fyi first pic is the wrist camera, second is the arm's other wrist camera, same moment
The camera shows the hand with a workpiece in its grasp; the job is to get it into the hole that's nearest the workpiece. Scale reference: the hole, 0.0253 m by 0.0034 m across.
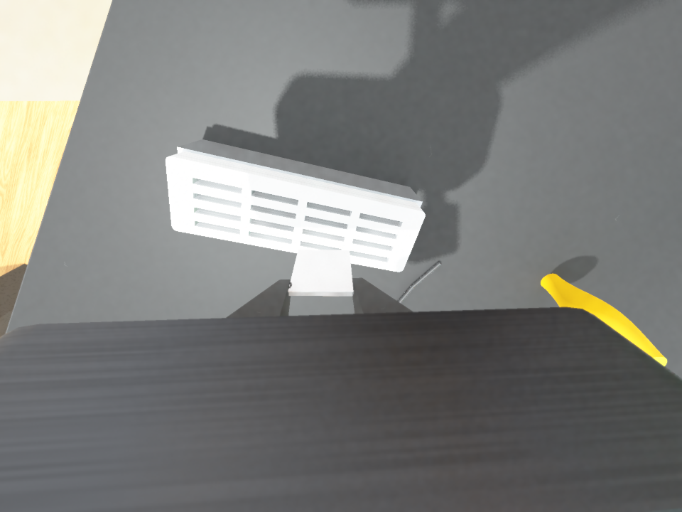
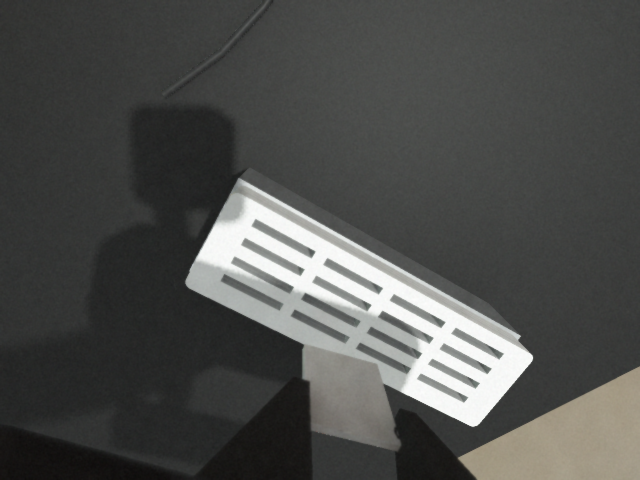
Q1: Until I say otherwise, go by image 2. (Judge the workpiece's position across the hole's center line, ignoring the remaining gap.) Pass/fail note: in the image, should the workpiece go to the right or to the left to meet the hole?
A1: To the left

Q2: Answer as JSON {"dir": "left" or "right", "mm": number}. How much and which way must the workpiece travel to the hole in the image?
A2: {"dir": "left", "mm": 1}

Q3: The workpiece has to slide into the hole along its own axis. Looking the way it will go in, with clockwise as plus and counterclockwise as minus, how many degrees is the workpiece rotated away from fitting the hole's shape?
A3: -11.6°

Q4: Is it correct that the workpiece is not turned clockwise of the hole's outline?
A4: Yes

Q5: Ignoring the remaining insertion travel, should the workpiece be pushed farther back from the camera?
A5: Yes.

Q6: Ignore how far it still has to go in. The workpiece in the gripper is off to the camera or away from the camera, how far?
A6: To the camera, 1 mm.
